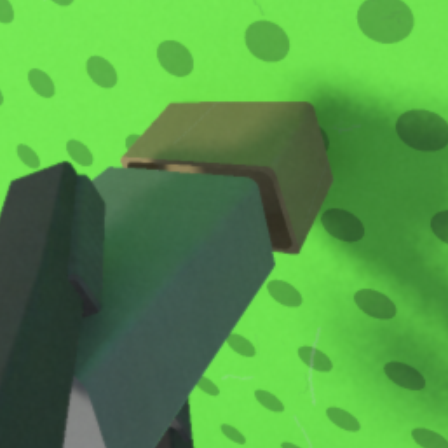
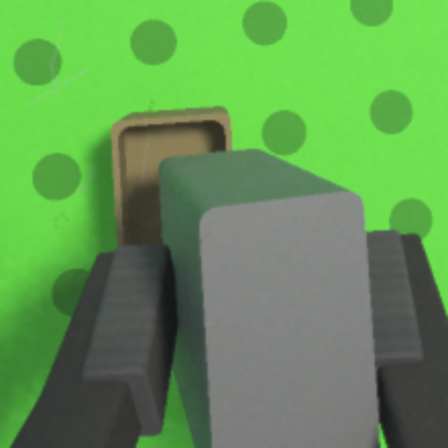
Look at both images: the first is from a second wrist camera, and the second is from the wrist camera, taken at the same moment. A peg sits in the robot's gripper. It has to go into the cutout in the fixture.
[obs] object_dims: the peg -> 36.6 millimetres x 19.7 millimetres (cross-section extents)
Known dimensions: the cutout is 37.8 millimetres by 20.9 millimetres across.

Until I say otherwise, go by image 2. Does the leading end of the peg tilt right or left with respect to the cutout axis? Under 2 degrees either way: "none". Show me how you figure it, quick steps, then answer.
Leading end at (218, 254)
30 mm back along its center line: (255, 306)
If it were straight, that would be at (221, 310)
The difference has a component of 34.6 px right
At about 7.18 px/mm, that's 34.6 / 7.18 = 4.8 mm
Its back end leans asin(4.8 / 30) = 9° that way, so its leading end points left
=> left

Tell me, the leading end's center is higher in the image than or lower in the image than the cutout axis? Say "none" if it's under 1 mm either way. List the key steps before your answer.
Leading end at (218, 254), cutout at (176, 219)
Gap along the axis ≈ 12.4 mm
Pushed straight in, it lands at (218, 237)
Its miss has a component of 19.6 px down in the image
Scale that way ≈ 5.14 px/mm
Offset = 19.6 / 5.14 = 3.8 mm
=> lower

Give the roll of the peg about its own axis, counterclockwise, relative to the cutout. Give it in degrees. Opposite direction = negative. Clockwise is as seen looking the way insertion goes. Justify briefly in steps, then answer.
Across its leading end, its midline runs from (163, 261) to (271, 246)
Matched to the cutout, that would run from (163, 261) to (271, 246)
So it's rolled about 0°
=> 0

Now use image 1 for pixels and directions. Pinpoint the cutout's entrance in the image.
(204, 203)

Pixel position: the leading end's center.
(184, 215)

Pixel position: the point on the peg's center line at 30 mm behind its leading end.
(92, 311)

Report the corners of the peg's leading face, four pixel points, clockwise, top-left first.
(103, 165), (256, 178), (277, 271), (126, 244)

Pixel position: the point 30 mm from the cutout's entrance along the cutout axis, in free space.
(135, 305)

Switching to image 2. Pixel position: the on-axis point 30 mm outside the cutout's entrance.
(167, 260)

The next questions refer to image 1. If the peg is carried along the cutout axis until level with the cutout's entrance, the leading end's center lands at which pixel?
(210, 176)
